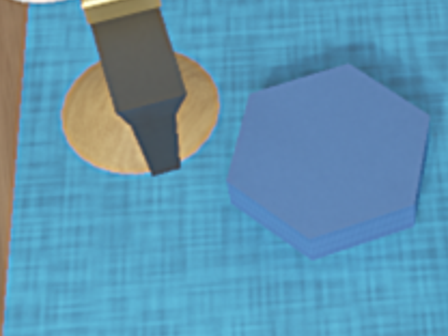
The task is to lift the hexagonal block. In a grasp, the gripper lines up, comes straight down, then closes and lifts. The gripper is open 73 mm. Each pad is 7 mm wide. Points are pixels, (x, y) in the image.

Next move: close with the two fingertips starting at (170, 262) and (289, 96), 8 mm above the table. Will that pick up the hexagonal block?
No.
